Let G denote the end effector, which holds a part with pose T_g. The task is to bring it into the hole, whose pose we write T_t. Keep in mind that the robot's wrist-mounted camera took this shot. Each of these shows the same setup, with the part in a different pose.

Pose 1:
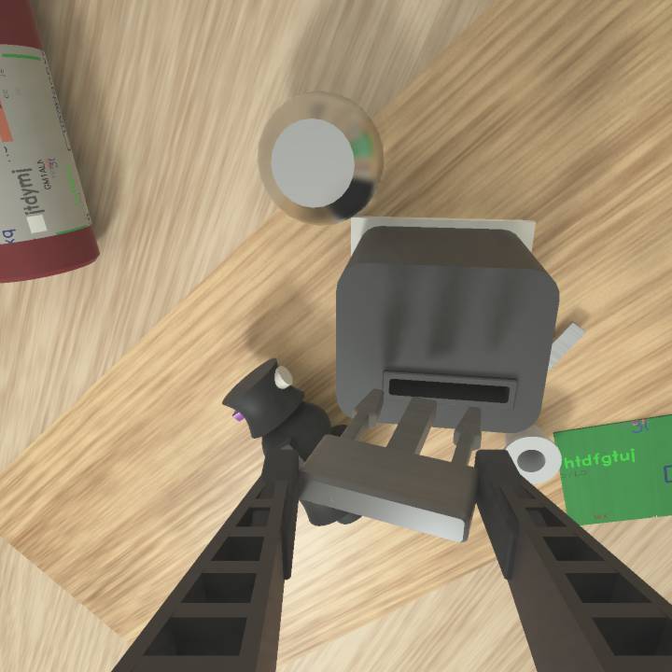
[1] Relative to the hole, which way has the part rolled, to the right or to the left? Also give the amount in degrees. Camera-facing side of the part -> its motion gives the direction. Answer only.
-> 0 degrees
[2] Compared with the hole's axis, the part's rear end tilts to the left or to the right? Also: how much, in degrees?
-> Left, 13 degrees
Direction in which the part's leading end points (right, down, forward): [0.37, -0.37, 0.85]

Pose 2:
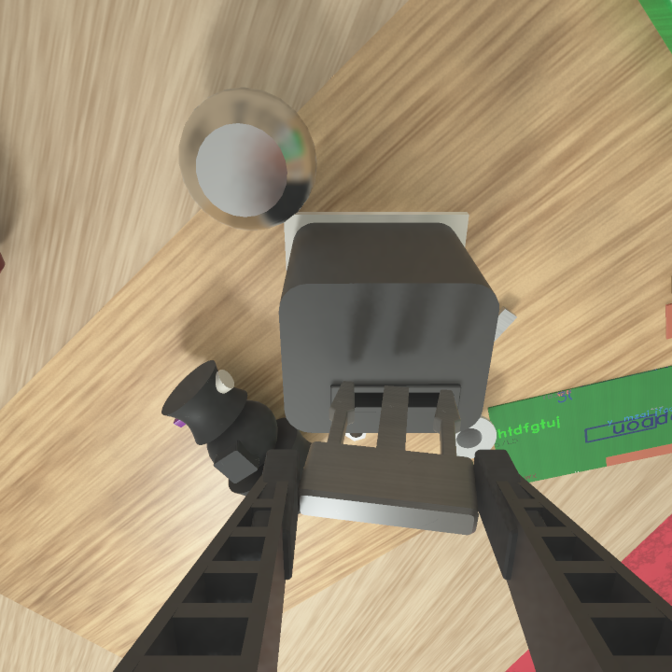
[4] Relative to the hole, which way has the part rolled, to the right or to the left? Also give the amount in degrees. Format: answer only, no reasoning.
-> 0 degrees
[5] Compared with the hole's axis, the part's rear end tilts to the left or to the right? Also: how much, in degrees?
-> Left, 9 degrees
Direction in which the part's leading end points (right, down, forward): [0.15, -0.48, 0.86]

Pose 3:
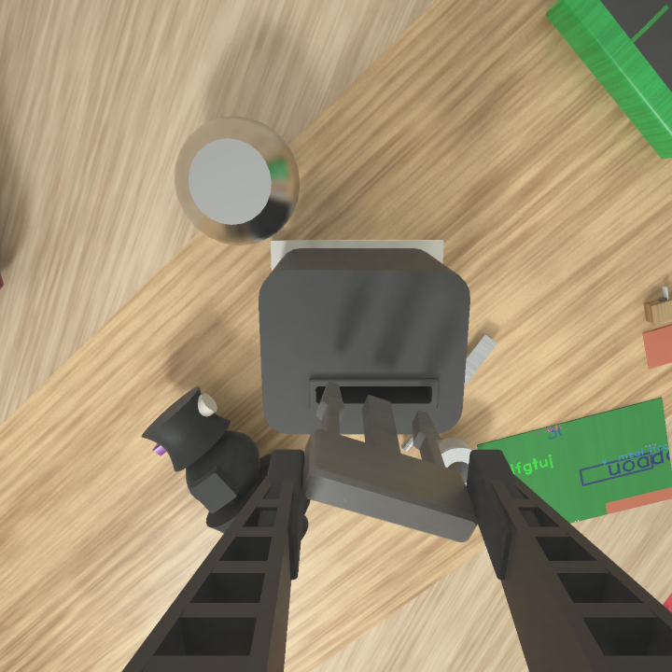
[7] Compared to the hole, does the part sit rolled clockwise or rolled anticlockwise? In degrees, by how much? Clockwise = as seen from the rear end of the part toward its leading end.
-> Clockwise, 20 degrees
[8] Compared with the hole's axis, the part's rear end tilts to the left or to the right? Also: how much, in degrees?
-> Left, 1 degree
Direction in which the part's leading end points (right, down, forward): [0.00, -0.37, 0.93]

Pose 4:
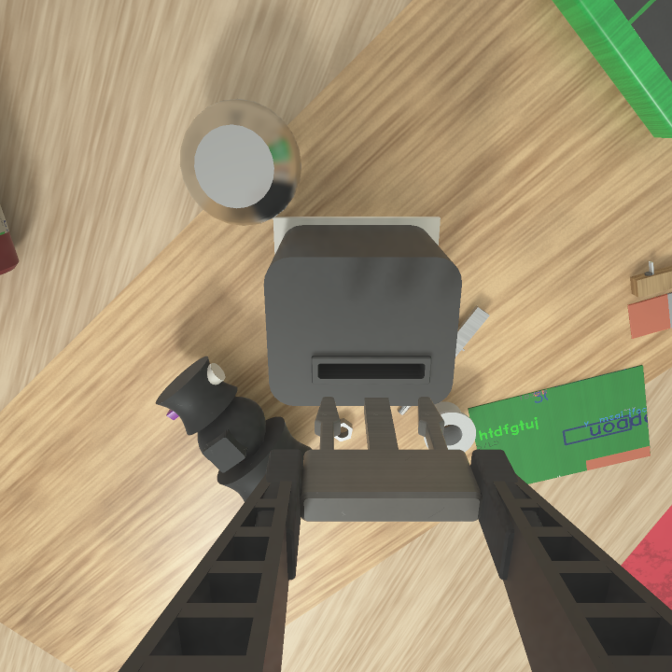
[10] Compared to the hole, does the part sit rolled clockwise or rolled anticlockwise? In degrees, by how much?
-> 0 degrees
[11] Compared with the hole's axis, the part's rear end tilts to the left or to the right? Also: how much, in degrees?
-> 0 degrees
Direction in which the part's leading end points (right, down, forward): [0.00, -0.37, 0.93]

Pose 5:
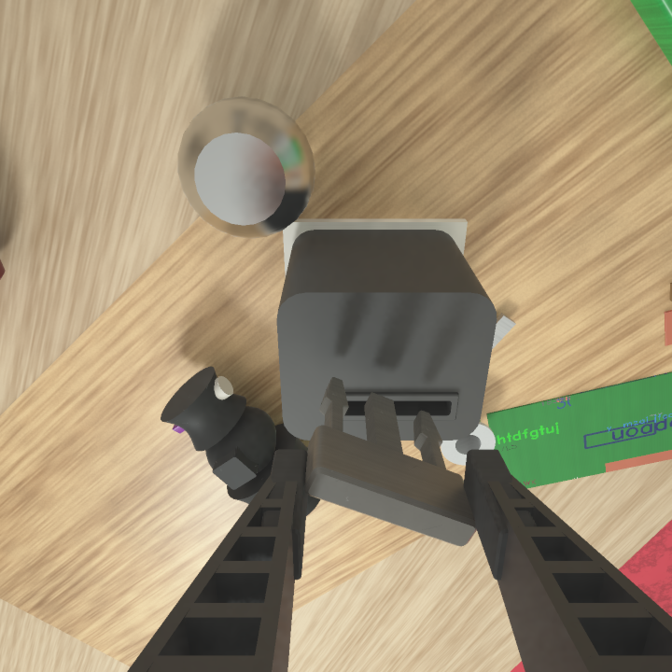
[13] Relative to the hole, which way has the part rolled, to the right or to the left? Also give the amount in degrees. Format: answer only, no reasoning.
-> Right, 23 degrees
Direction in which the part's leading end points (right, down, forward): [0.01, -0.39, 0.92]

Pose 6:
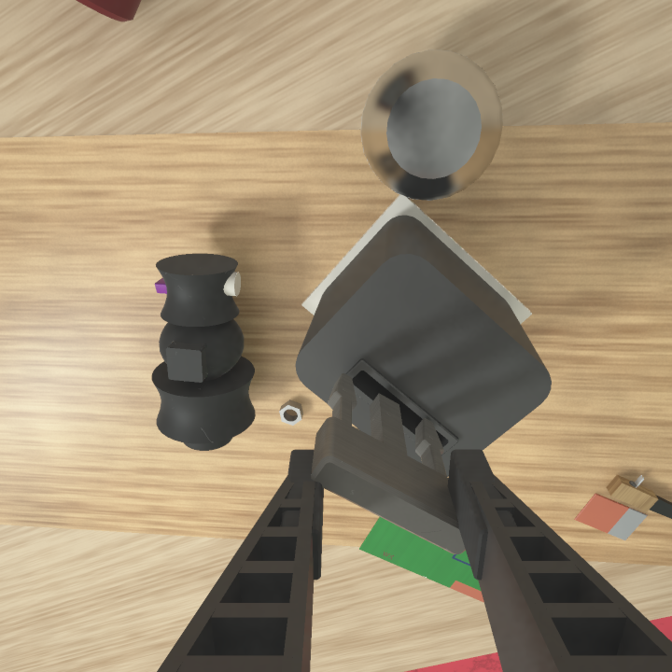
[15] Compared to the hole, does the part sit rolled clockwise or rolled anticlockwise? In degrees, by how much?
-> Anticlockwise, 10 degrees
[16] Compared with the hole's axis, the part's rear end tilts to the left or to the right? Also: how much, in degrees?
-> Right, 4 degrees
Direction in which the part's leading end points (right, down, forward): [0.03, -0.37, 0.93]

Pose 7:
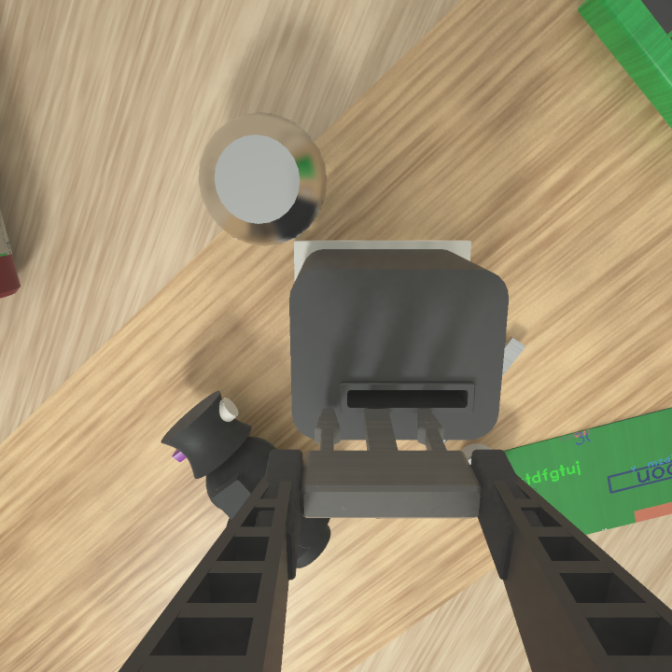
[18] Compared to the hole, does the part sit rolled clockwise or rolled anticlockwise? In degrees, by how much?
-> 0 degrees
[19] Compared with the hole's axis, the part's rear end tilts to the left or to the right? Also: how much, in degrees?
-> 0 degrees
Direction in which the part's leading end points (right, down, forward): [0.00, -0.26, 0.97]

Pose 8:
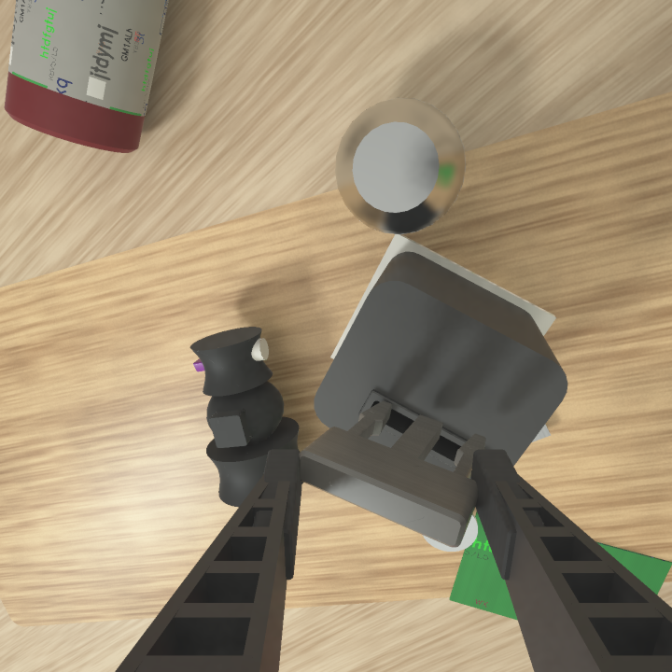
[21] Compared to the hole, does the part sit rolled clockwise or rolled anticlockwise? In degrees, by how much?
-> Anticlockwise, 16 degrees
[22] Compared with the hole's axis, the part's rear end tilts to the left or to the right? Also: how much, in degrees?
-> Left, 14 degrees
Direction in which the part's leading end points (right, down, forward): [0.42, -0.19, 0.89]
